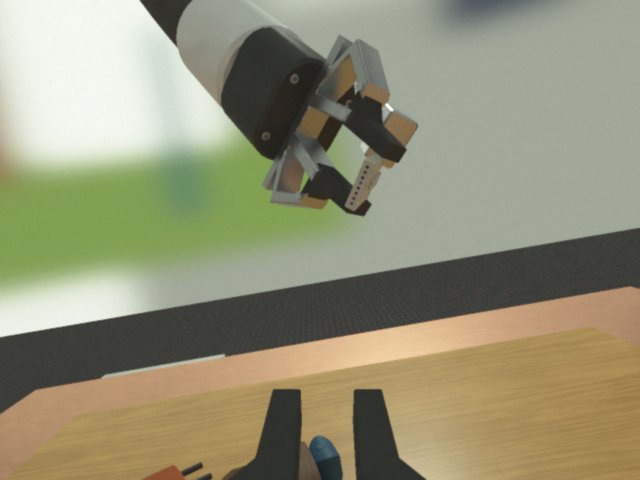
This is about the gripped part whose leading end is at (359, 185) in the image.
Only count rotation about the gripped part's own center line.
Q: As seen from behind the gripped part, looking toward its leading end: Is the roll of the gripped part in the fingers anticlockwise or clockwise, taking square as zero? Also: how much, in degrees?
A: 8.3° clockwise
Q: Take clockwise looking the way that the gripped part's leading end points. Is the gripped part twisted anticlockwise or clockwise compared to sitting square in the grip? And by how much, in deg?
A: 8.3° clockwise
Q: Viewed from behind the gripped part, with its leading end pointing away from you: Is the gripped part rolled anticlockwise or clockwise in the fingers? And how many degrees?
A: 8.3° clockwise
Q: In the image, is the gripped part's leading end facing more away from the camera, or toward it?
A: toward
